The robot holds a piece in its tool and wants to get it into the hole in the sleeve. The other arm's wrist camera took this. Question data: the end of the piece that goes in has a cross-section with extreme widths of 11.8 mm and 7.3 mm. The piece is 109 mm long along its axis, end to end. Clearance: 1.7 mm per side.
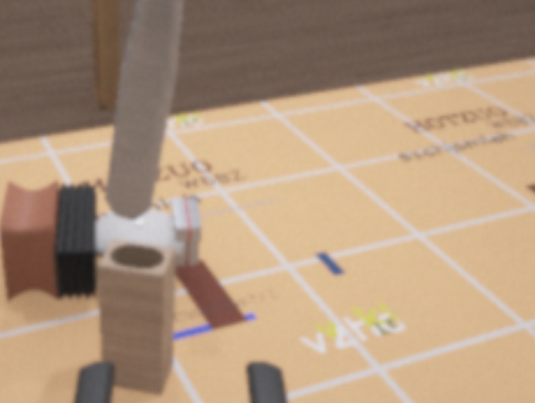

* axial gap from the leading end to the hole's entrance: 0.022 m
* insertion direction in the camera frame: [-0.02, 0.84, 0.54]
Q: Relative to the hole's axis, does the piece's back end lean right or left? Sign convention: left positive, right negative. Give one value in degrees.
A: -7
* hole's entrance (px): [137, 256]
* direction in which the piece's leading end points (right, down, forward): [-0.16, 0.69, 0.71]
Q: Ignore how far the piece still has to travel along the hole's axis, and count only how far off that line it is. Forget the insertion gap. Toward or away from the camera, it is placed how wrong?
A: Too much toward the camera
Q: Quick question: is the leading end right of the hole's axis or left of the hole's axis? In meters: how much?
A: 0.003 m left
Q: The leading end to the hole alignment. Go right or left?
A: right
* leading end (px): [126, 212]
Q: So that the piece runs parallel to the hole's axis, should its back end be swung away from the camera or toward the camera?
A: away
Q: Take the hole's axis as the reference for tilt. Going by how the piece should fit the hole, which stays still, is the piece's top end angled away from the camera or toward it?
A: The top end is angled 13 degrees toward the camera.
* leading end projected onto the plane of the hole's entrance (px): [127, 283]
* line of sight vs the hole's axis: 55°
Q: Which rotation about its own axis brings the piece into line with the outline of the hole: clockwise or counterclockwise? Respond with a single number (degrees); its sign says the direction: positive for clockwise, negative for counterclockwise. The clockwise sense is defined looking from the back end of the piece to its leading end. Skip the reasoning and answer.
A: 2
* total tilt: 15°
